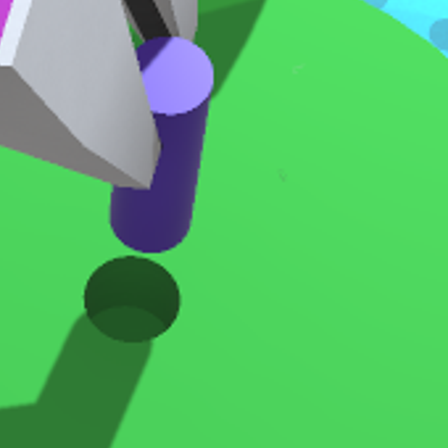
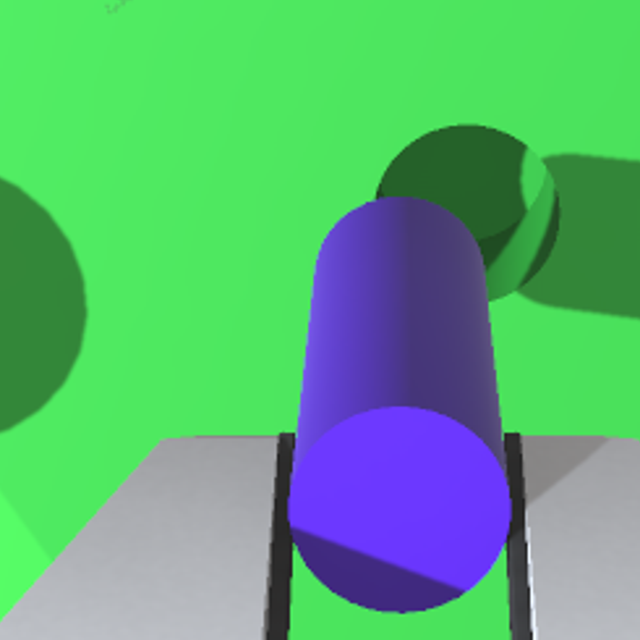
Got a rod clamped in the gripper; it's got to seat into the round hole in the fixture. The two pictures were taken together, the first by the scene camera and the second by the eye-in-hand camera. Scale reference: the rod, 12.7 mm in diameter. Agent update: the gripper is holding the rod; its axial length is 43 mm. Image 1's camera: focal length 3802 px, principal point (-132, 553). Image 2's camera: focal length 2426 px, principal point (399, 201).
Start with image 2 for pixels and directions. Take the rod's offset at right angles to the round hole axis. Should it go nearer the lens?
No
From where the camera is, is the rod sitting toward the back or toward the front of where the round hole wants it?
front
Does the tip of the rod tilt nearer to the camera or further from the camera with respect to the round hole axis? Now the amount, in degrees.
0°
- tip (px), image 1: (150, 216)
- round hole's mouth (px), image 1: (132, 299)
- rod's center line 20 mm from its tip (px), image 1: (158, 153)
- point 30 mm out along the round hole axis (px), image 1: (143, 209)
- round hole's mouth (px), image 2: (466, 215)
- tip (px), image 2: (399, 278)
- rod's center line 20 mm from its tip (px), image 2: (399, 371)
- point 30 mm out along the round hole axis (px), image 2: (477, 337)
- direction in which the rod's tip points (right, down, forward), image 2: [0.00, -0.28, 0.96]
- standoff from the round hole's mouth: 18.0 mm
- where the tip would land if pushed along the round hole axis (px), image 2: (399, 210)
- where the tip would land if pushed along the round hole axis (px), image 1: (143, 270)
